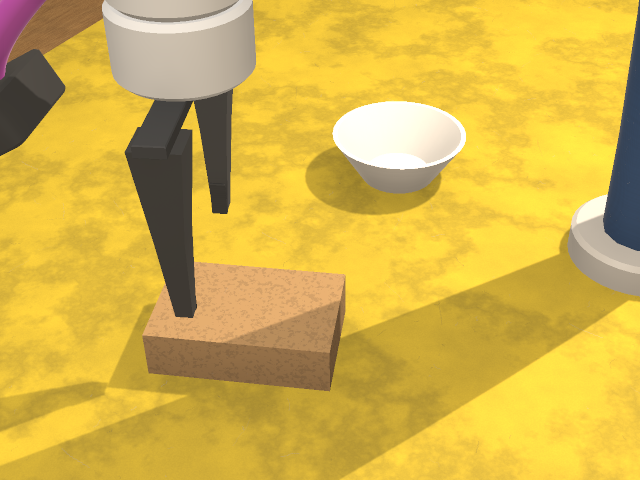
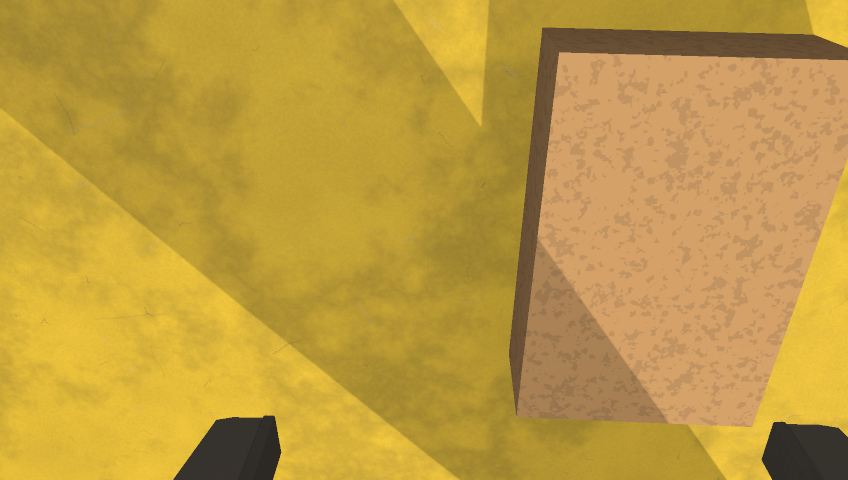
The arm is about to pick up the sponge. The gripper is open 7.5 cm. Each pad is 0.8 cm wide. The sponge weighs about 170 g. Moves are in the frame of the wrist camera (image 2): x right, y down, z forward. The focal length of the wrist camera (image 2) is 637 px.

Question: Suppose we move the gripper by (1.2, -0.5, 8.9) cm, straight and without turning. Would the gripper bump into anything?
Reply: Yes.

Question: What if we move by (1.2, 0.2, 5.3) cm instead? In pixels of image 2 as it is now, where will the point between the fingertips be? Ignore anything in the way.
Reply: (533, 377)

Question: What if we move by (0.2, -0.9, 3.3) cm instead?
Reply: (505, 344)
